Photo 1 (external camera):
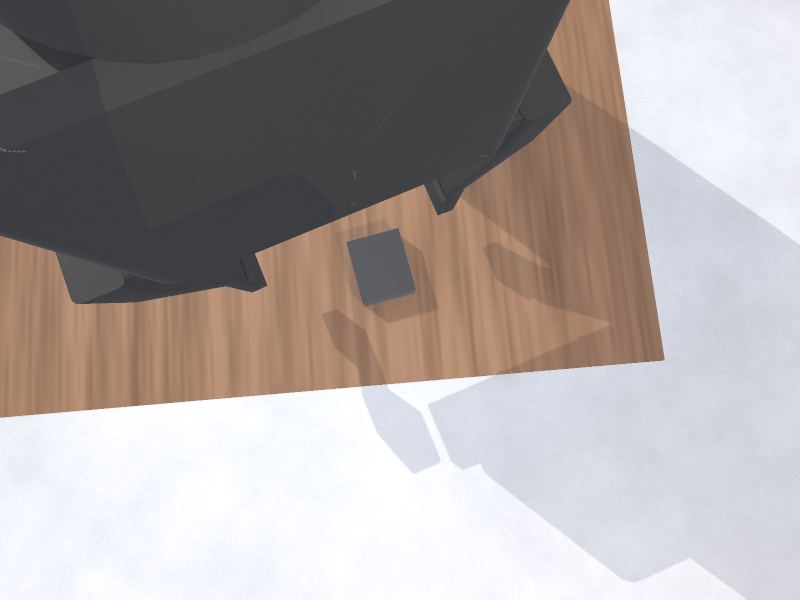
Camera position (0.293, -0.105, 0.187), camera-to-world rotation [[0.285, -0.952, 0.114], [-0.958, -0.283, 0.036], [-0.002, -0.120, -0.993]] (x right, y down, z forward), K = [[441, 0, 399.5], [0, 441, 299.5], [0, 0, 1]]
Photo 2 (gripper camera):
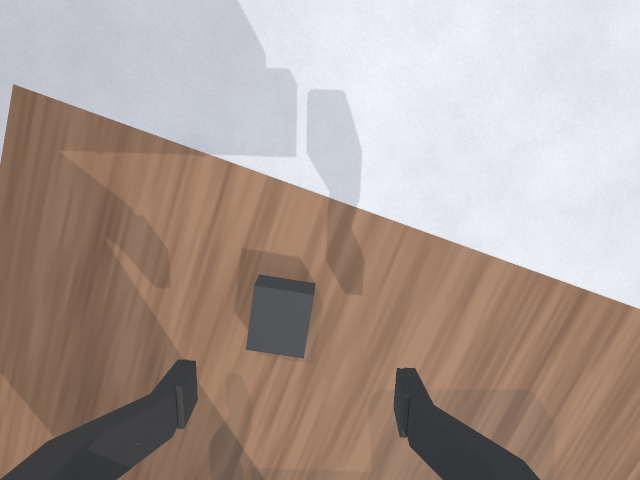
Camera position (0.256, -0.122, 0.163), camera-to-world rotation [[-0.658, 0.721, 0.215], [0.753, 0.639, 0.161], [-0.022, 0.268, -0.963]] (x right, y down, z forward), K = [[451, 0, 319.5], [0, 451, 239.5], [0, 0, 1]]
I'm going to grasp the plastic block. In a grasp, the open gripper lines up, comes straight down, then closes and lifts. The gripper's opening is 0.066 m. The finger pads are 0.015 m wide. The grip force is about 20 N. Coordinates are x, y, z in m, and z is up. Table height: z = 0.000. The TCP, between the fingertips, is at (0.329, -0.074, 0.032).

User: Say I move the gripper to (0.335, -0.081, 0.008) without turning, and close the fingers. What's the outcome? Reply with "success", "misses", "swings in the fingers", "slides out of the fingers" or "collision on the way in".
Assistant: success

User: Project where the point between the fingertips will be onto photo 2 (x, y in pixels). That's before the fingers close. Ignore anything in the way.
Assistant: (276, 347)

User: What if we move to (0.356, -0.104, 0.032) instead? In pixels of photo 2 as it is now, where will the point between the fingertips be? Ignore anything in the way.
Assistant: (174, 384)

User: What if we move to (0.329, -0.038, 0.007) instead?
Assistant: (367, 402)
